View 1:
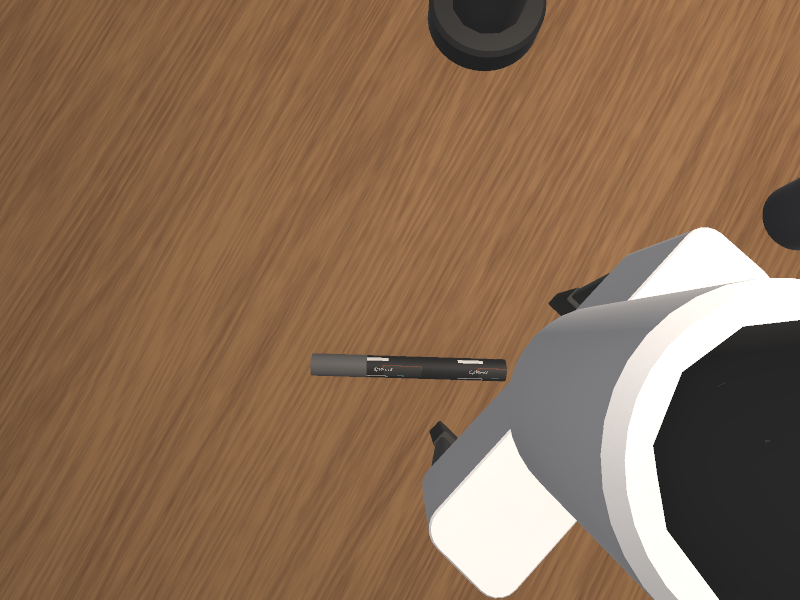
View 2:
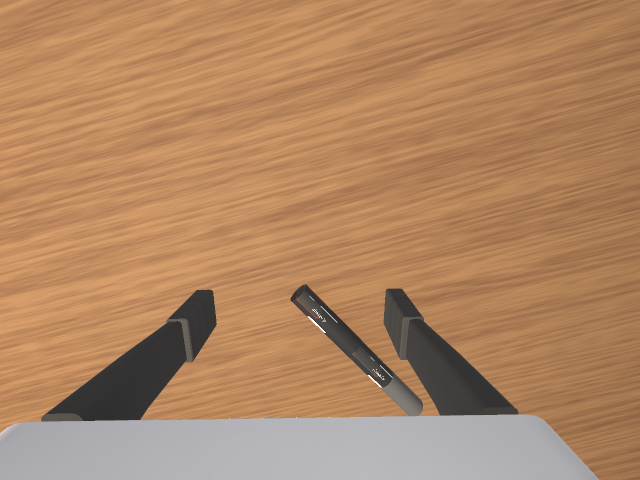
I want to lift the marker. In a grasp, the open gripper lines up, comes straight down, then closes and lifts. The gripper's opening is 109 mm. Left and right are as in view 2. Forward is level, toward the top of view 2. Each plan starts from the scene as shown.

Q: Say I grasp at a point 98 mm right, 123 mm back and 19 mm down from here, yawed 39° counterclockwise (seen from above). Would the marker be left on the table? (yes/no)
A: yes

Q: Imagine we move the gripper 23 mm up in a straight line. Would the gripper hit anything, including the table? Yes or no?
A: No

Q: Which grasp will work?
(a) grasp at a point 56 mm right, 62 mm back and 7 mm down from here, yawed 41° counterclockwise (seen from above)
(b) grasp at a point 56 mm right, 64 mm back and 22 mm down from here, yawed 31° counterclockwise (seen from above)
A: (b)

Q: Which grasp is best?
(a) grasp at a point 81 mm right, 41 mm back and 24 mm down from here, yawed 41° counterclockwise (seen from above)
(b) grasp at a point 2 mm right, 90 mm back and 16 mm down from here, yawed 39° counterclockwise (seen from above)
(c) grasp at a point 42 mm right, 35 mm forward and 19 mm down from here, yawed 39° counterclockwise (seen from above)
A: (a)

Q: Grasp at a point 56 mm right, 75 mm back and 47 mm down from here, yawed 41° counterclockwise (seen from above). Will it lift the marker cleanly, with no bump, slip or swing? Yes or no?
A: No
